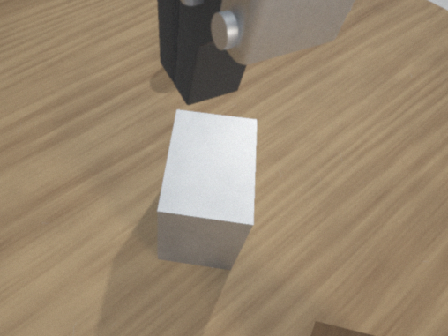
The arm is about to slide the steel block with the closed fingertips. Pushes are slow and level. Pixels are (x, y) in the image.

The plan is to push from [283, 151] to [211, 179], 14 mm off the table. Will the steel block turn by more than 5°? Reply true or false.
true
